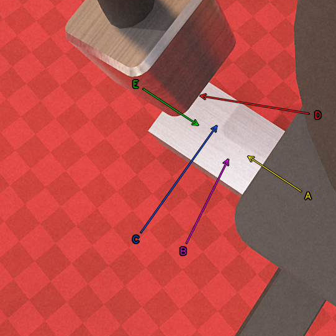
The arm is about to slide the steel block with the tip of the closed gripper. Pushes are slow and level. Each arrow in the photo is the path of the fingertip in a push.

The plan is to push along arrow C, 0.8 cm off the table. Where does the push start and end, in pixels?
From (140, 232) to (216, 126)

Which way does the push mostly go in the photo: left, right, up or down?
up

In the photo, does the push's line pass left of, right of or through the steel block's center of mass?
Left of it

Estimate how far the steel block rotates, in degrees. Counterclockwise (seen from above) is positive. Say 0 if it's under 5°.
-29
